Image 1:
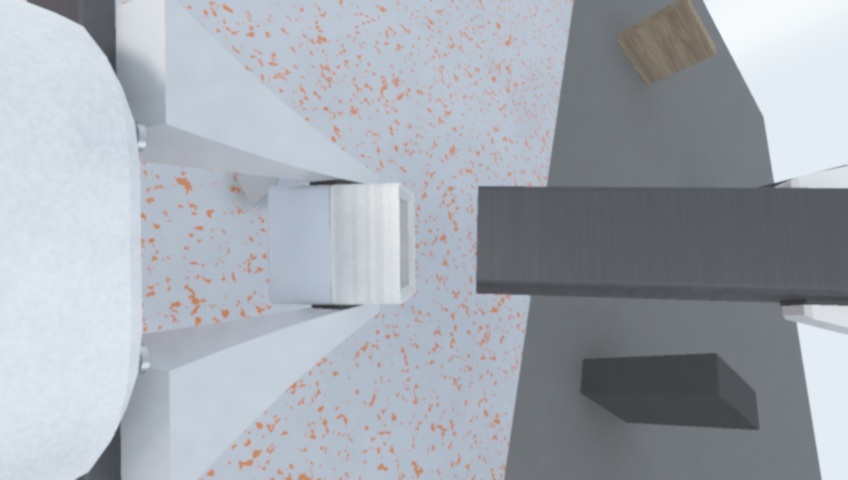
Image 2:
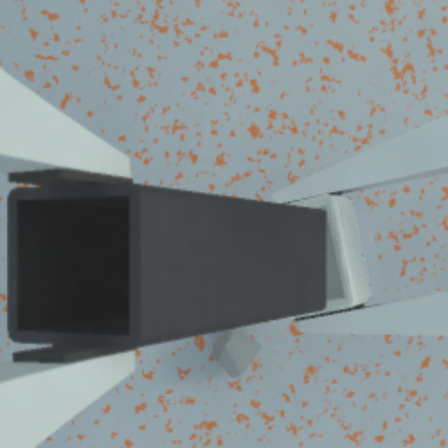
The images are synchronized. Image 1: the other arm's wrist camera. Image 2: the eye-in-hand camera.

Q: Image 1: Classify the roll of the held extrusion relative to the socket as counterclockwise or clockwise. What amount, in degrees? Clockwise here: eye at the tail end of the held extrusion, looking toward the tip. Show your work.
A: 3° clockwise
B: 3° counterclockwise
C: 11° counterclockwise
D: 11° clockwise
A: Across its tip, its midline runs from (476, 290) to (477, 198)
Matched to the socket, that would run from (476, 290) to (477, 196)
So it's rolled about 11° clockwise
Final answer: D
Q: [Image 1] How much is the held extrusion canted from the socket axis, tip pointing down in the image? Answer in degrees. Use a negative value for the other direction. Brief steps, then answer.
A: Tip at (476, 243)
50 mm back along its center line: (639, 246)
If it were straight, that would be at (638, 240)
The difference has a component of 5.6 px down in the image
At about 3.22 px/mm, that's 5.6 / 3.22 = 1.7 mm
Its tail end leans asin(1.7 / 50) = 2° that way, so its tip points up in the image
Final answer: -2
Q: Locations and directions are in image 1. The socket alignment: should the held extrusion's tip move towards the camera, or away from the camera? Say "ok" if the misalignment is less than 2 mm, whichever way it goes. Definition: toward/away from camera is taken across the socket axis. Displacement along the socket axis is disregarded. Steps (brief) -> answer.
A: Image 1: tip at (476, 243), socket at (408, 243)
Image 2: tip at (278, 259), socket at (289, 261)
Let g be the gap along the axis, d the offset away from image 1's camera, and s the offset downward in image 1
s ≈ 0.4 mm
In image 1 it looks 22.1 mm out along the axis: 0.99 g + 0.14 d = 22.1
In image 2 it looks 3.1 mm out along the axis: 0.35 g + 0.93 d + 0.07 s = 3.1
Solving: g = 23.1 mm, d = -5.4 mm
Final answer: away
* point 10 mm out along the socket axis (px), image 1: (437, 242)
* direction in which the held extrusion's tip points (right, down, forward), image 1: [-0.99, -0.02, 0.11]
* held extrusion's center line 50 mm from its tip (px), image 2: (204, 261)
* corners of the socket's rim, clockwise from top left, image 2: (238, 225), (323, 205), (343, 298), (256, 314)
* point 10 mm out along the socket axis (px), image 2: (278, 262)
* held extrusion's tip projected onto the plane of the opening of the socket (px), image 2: (304, 256)
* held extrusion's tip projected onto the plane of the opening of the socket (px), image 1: (405, 244)
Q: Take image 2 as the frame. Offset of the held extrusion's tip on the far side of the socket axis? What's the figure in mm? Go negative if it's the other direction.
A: -5.3
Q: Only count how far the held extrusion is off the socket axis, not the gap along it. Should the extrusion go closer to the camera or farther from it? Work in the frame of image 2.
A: Farther
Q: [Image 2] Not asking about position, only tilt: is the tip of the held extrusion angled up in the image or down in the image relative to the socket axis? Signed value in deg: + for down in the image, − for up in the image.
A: 2
